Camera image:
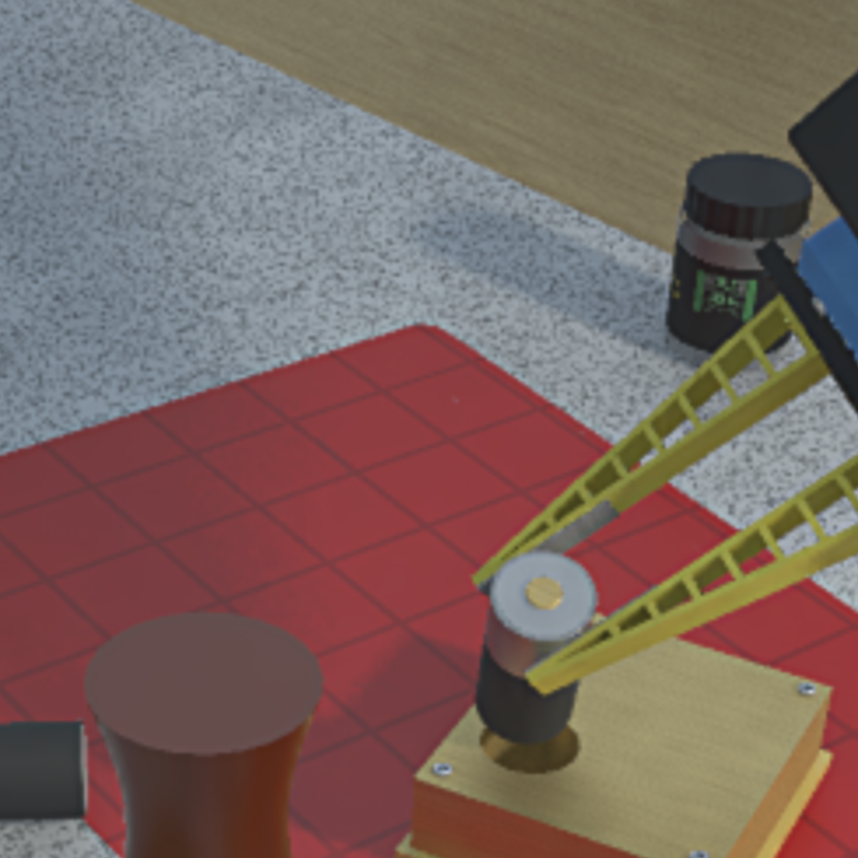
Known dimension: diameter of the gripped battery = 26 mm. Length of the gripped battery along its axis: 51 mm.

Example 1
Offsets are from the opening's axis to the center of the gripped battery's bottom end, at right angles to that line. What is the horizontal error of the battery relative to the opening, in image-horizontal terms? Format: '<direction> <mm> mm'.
left 2.5 mm
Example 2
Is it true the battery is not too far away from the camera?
No
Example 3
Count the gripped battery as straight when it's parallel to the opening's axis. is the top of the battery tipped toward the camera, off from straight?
yes
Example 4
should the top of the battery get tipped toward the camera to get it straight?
no
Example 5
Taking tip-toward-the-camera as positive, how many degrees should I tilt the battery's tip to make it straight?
22 degrees
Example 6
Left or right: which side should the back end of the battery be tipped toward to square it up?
Left
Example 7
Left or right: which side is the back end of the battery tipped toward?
Right
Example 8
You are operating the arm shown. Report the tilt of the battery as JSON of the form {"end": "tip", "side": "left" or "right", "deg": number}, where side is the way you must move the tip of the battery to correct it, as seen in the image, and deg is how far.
{"end": "tip", "side": "right", "deg": 3}
